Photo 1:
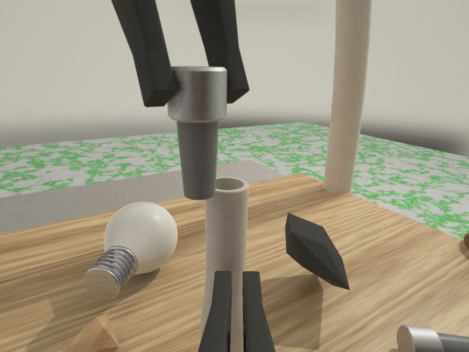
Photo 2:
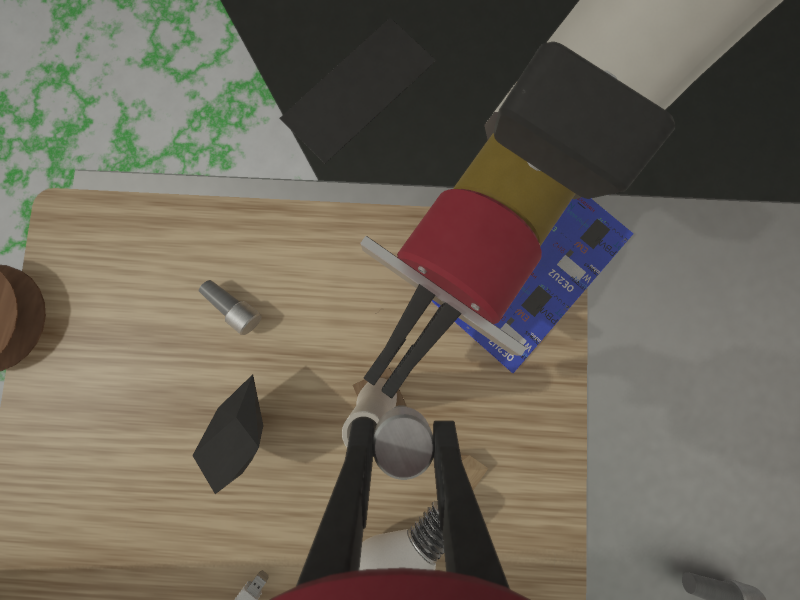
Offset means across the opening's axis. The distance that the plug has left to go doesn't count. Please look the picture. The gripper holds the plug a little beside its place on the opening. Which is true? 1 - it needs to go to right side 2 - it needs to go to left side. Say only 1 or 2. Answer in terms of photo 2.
2
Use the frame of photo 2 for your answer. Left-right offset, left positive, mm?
-17.1 mm
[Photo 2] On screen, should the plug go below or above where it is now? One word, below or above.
below
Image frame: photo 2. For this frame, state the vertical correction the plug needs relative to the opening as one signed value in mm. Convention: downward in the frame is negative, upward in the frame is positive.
-6.5 mm
